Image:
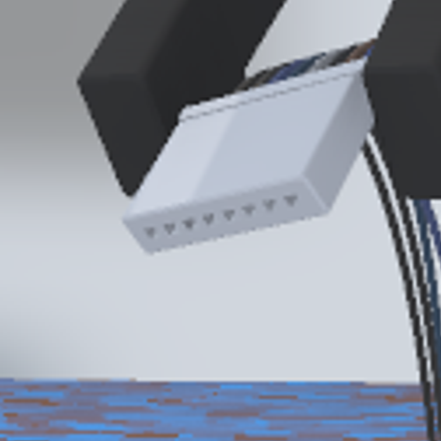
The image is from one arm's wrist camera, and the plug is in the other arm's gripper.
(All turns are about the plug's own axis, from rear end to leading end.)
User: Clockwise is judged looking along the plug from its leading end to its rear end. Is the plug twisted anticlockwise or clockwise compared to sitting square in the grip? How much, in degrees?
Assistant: 17° anticlockwise
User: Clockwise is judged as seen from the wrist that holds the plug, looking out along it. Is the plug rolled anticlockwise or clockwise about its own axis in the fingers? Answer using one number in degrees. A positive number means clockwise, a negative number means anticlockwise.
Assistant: 17
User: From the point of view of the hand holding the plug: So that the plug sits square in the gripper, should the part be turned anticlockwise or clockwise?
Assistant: Anticlockwise
